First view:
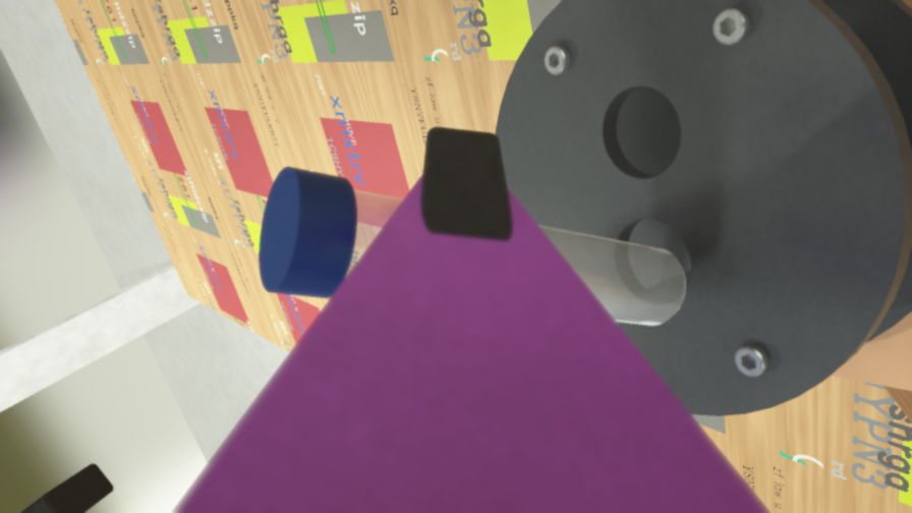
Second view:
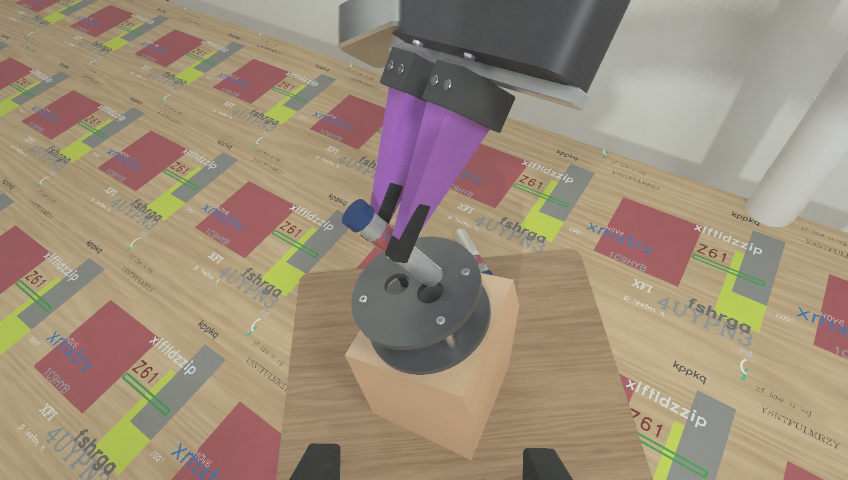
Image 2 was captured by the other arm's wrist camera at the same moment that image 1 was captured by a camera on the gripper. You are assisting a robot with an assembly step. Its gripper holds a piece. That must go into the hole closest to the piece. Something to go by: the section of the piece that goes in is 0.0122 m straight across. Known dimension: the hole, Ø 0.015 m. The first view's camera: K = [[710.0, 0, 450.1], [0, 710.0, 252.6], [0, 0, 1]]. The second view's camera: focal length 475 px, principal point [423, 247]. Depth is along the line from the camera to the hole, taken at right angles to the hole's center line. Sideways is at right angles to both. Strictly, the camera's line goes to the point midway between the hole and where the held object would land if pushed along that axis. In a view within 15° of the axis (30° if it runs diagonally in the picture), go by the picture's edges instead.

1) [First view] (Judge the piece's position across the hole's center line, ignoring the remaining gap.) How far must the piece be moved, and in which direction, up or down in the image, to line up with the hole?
4.2 mm up

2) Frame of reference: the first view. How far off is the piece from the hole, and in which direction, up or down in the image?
4.2 mm down

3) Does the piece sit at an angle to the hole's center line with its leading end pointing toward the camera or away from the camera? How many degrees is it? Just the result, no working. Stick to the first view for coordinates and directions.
Toward, 1 degree

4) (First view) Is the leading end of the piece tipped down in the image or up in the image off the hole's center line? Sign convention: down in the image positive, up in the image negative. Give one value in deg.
23

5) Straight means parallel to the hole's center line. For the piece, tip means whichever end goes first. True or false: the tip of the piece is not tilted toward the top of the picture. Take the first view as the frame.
True

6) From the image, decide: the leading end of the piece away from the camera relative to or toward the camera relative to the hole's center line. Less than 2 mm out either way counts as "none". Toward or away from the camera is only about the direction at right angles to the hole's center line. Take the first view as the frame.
Toward

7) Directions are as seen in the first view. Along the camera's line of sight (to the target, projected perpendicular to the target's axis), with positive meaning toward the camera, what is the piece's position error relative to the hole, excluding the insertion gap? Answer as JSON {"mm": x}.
{"mm": 4.1}
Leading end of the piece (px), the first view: [658, 287]
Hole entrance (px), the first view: [651, 262]
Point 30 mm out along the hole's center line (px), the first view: [527, 313]
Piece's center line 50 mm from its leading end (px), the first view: [368, 243]
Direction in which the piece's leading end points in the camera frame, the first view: [0.86, 0.13, 0.50]
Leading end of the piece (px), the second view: [434, 277]
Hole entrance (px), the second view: [430, 291]
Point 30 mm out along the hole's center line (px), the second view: [413, 256]
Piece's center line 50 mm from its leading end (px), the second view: [370, 225]
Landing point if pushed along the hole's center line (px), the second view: [437, 284]
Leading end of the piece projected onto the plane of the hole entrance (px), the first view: [680, 277]
